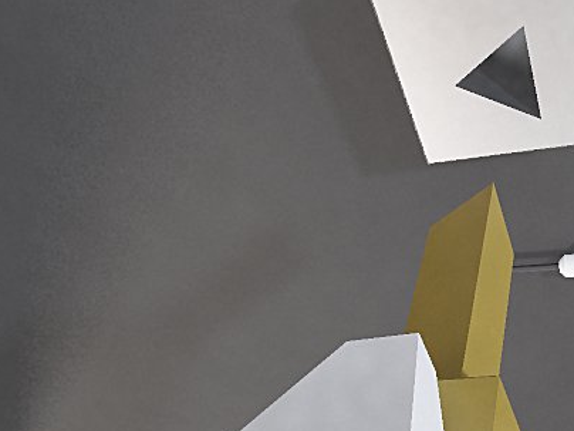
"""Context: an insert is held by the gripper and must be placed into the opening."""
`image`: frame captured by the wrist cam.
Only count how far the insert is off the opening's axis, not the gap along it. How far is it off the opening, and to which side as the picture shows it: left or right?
1.1 mm to the left

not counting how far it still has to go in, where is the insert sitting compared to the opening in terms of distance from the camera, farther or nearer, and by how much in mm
farther, 9.1 mm

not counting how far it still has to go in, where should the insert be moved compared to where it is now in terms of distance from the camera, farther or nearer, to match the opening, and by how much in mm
nearer, 9.1 mm

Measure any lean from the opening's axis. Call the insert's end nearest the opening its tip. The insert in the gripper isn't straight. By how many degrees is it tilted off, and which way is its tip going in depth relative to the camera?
3°, tip toward the camera

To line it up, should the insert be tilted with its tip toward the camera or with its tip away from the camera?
Tilt it 3° with its tip away from the camera.
